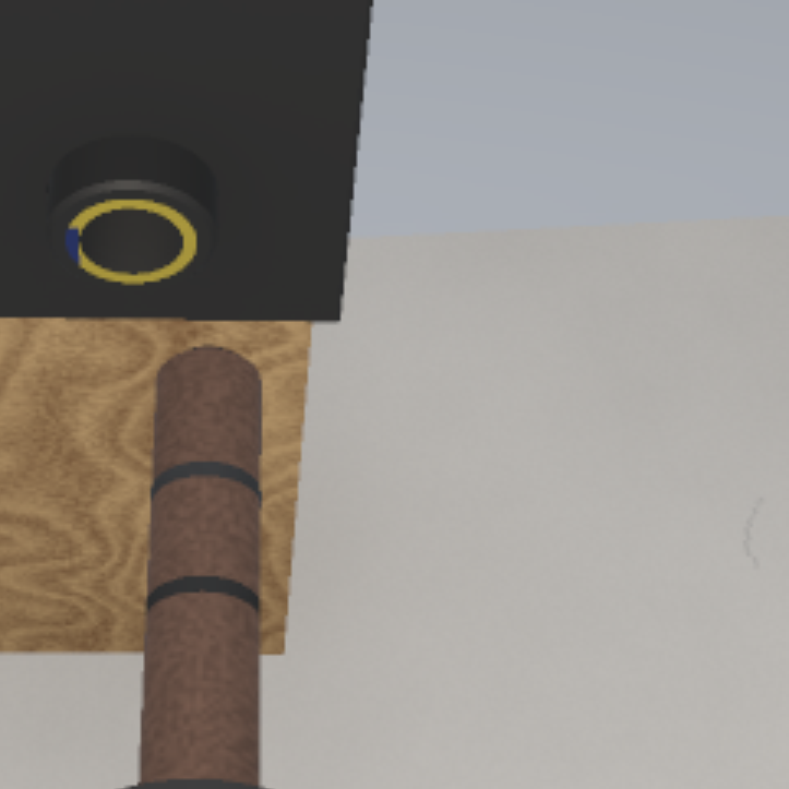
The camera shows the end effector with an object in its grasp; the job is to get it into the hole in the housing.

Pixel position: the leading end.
(208, 368)
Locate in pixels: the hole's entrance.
(131, 241)
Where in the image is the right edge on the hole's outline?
(183, 242)
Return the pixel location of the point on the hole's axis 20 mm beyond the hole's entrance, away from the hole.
(120, 512)
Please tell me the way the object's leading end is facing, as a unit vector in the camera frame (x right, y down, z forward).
[0.01, -0.74, 0.67]
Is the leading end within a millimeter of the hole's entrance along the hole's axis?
no
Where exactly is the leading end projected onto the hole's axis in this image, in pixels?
(126, 360)
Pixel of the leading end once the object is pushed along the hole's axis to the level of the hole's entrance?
(210, 250)
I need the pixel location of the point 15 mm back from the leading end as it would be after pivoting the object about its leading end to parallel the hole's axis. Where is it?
(207, 585)
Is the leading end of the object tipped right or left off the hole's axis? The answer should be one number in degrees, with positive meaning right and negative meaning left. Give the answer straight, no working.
+1
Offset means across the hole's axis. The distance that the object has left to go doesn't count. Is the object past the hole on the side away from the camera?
Yes
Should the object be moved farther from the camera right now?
No
